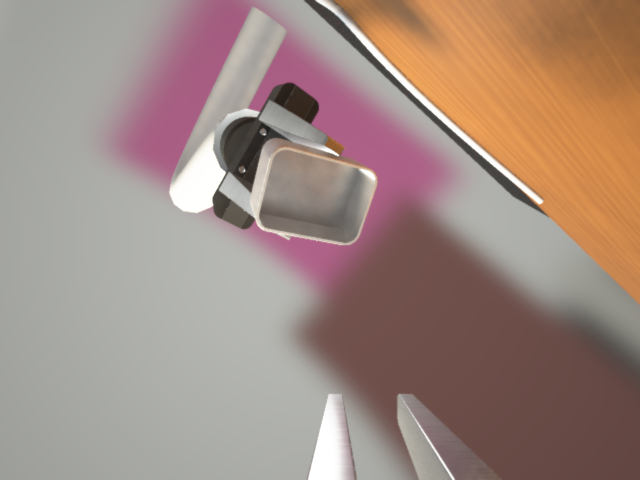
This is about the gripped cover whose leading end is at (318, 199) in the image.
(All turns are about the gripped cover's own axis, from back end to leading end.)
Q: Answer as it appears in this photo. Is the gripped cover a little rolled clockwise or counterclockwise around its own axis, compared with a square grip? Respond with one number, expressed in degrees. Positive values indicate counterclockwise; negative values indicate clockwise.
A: 17
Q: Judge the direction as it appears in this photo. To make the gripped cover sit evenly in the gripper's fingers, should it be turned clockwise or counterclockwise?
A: clockwise
